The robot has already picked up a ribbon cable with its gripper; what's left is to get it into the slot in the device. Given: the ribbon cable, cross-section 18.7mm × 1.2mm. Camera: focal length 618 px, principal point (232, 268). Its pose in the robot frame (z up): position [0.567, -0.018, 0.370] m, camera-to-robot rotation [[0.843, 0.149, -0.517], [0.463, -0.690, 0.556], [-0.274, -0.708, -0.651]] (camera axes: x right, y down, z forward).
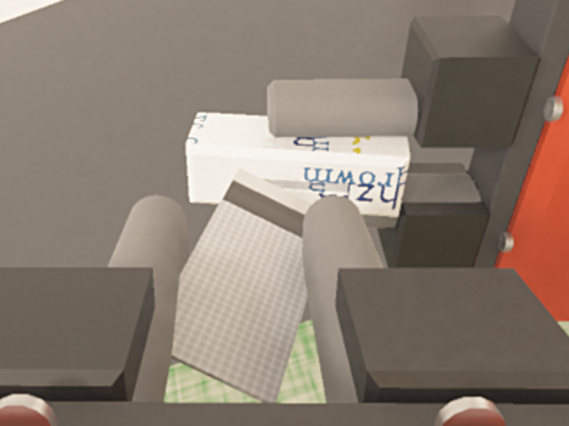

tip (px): (284, 193)
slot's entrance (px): (302, 186)
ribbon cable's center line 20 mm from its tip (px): (256, 262)
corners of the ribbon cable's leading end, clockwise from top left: (239, 167), (333, 213), (330, 218), (236, 172)
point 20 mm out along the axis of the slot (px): (296, 243)
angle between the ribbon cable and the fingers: 20.0 degrees
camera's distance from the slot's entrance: 13.7 cm
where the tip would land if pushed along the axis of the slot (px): (292, 134)
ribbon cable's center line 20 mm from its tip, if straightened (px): (275, 265)

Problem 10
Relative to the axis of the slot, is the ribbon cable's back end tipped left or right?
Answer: left

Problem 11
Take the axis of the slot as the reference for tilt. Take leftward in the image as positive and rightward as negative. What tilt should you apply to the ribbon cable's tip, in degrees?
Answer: 8.6°

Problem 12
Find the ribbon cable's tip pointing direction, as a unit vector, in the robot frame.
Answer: [-0.23, 0.97, -0.11]

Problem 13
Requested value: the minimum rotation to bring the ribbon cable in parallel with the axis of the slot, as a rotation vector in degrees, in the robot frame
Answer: [2, 1, 8]

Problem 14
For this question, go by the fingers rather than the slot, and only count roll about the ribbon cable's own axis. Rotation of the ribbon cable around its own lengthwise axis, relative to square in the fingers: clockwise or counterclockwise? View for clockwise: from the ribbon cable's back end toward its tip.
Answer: clockwise

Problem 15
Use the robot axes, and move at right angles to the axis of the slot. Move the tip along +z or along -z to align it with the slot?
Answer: -z

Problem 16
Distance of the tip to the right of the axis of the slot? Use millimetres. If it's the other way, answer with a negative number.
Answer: -3.3

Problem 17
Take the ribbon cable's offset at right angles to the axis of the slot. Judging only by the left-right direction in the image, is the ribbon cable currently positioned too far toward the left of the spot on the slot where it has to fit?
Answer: Yes

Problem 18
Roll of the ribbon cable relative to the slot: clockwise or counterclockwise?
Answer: clockwise

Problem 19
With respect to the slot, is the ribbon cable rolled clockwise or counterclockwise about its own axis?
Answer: clockwise

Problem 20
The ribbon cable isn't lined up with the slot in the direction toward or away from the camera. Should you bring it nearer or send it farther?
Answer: Farther
